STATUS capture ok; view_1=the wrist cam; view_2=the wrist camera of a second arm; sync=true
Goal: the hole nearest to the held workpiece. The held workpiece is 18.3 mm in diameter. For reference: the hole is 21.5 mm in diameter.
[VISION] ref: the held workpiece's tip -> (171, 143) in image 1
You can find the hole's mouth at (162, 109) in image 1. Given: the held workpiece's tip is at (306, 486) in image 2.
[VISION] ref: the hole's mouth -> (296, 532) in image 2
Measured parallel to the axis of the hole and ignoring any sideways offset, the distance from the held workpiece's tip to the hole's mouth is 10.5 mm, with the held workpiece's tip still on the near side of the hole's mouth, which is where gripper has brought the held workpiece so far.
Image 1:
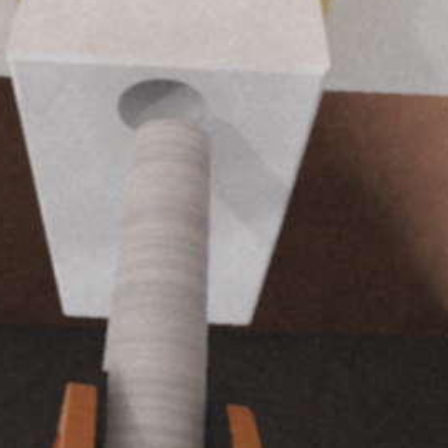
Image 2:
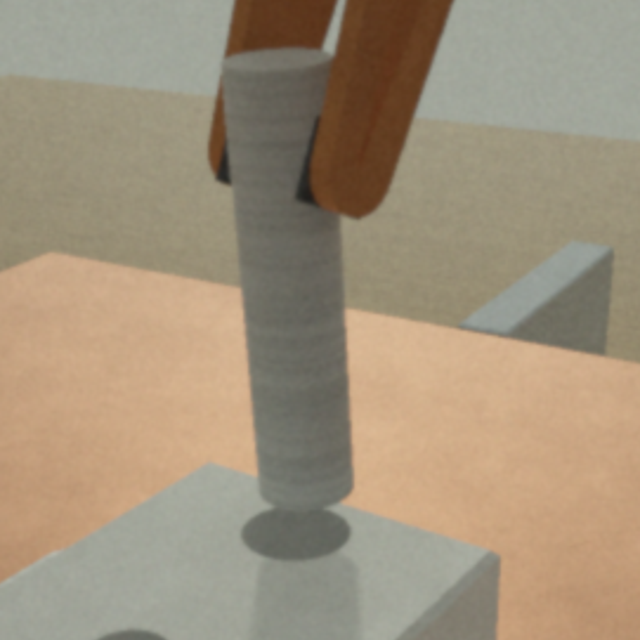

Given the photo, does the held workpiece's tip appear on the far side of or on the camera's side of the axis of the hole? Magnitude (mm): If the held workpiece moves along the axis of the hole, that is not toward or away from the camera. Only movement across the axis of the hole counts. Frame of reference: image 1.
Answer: 0.6 mm to the camera's side
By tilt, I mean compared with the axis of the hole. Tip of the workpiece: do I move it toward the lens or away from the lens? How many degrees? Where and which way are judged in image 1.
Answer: Away from the lens, 2°
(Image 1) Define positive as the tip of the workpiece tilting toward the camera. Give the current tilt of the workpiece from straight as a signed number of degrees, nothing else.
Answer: 2
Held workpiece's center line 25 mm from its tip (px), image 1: (163, 244)
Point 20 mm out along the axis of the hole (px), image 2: (293, 439)
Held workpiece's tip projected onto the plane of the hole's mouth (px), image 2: (307, 534)
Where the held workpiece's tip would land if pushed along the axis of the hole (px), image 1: (172, 108)
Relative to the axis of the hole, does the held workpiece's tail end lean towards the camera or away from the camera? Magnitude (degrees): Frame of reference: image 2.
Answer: 1° towards
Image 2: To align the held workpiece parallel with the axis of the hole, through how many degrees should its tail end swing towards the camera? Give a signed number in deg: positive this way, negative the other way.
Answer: -1
